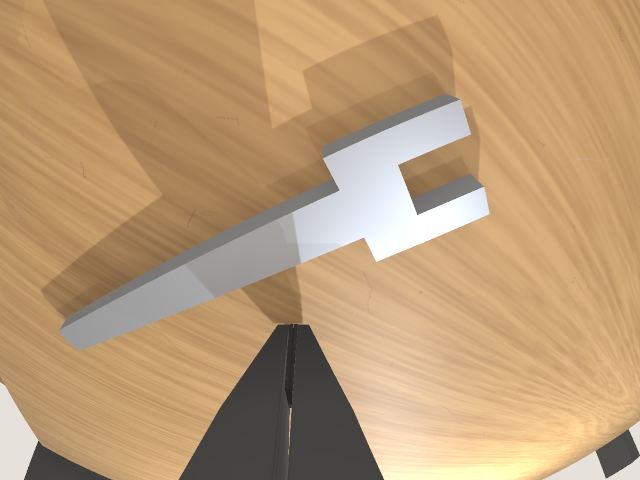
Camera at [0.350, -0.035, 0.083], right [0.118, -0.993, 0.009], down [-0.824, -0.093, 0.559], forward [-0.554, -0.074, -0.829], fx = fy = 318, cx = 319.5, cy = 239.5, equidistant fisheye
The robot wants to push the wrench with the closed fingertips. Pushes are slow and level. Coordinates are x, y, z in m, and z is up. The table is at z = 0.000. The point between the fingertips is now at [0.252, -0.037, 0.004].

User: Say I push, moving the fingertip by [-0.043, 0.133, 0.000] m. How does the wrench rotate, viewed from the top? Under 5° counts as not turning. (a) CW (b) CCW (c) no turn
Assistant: c

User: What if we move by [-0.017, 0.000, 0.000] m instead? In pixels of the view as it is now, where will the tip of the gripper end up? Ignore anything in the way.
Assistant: [292, 359]

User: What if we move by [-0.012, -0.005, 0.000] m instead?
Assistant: [304, 354]
